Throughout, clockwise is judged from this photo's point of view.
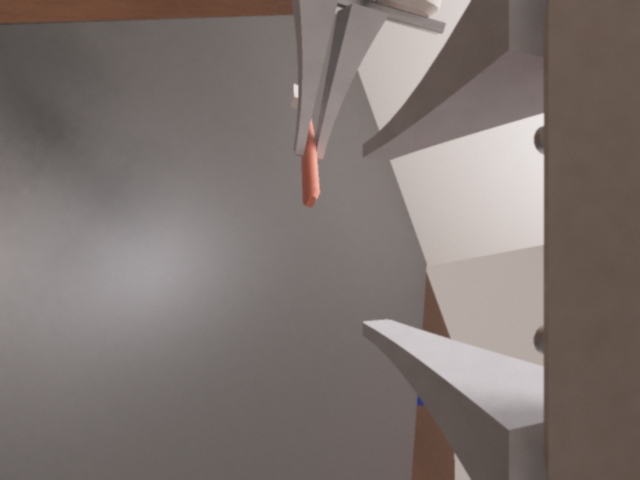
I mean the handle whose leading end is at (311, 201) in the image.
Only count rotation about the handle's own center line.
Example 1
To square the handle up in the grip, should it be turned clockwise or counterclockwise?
counterclockwise
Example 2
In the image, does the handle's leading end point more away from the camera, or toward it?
toward
